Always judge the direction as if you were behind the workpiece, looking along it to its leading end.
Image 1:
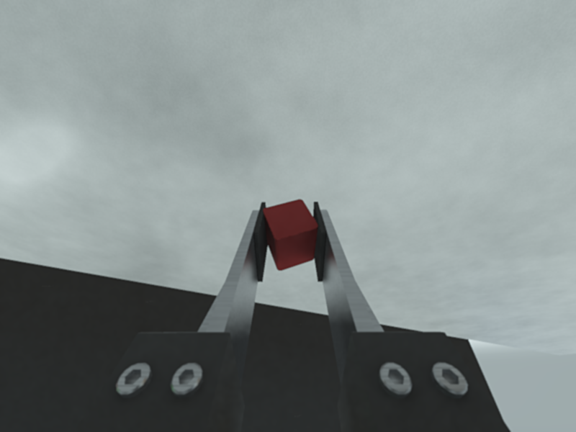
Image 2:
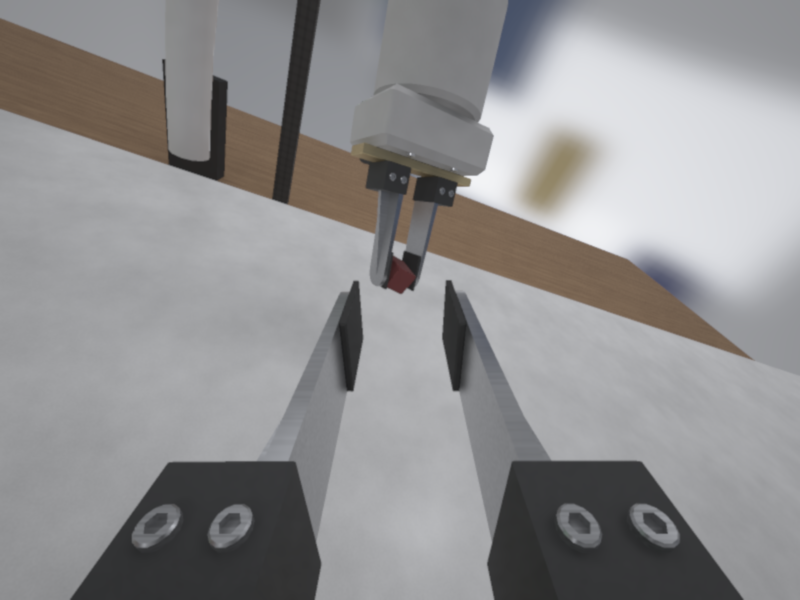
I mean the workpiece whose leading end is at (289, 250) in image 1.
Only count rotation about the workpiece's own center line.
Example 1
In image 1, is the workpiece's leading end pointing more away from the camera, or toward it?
Away

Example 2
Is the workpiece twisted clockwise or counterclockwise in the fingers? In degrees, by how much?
Counterclockwise, 20°
